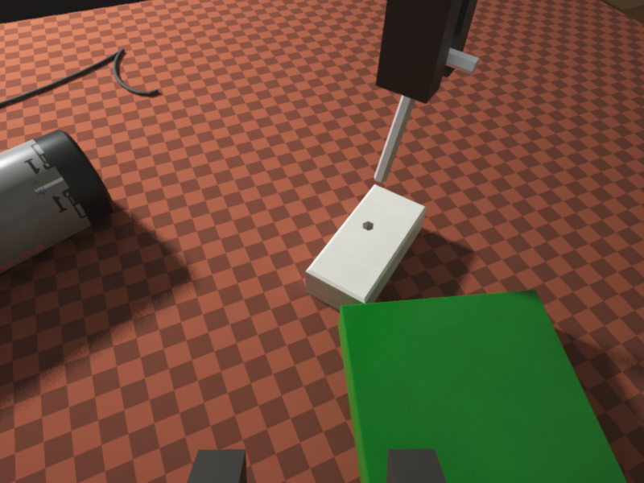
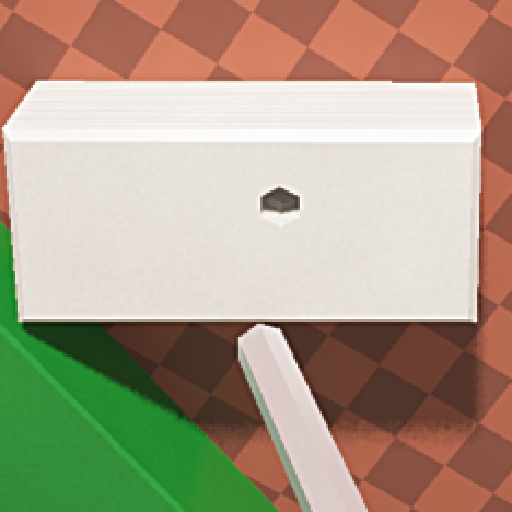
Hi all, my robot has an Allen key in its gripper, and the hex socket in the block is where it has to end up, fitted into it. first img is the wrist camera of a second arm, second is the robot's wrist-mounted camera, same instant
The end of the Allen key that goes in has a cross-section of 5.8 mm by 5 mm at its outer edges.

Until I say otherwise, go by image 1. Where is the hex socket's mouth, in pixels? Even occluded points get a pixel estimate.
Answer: (368, 225)
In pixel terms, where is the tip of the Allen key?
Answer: (379, 180)
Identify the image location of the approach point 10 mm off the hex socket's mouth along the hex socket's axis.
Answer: (370, 212)
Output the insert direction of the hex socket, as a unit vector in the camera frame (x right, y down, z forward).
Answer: [-0.03, 0.62, 0.79]
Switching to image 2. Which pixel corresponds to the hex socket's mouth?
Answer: (280, 206)
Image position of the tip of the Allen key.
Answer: (258, 343)
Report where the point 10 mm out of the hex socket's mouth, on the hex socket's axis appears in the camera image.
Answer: (273, 241)
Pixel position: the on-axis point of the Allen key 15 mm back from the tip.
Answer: (293, 420)
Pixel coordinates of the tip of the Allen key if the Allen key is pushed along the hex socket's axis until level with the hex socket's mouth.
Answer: (282, 216)
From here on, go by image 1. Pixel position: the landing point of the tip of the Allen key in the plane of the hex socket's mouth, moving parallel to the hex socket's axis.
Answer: (371, 226)
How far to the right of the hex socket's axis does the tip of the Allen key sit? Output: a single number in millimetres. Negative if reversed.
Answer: 1.6
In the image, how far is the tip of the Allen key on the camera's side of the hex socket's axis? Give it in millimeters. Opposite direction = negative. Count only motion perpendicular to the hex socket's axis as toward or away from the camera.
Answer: 0.3
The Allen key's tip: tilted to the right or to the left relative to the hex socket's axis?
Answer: Left
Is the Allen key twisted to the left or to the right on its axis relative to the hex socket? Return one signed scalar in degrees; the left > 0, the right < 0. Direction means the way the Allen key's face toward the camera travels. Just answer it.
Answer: 0.0
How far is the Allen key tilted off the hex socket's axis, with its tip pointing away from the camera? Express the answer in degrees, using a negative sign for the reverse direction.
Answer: -18.9
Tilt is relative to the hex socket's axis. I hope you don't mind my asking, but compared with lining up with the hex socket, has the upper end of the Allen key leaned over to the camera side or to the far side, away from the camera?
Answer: Far side
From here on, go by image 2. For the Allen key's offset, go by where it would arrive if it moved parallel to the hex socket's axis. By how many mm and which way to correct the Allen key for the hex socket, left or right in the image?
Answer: 0.6 mm left
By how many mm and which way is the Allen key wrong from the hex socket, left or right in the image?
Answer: 0.6 mm right
